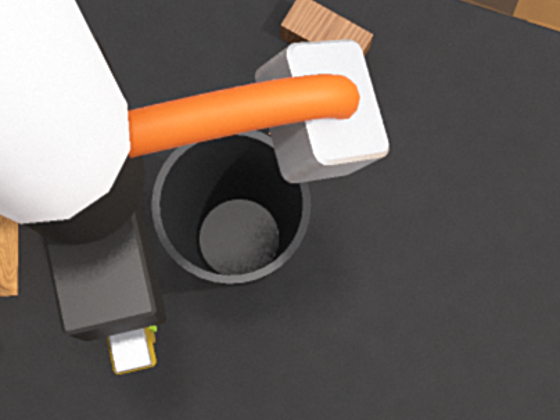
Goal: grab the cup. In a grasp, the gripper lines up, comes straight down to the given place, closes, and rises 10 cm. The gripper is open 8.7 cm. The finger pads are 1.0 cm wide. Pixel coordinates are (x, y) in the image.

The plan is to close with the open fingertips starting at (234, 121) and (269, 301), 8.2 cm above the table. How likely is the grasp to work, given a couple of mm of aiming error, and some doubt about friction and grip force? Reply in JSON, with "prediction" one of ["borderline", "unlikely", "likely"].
{"prediction": "likely"}
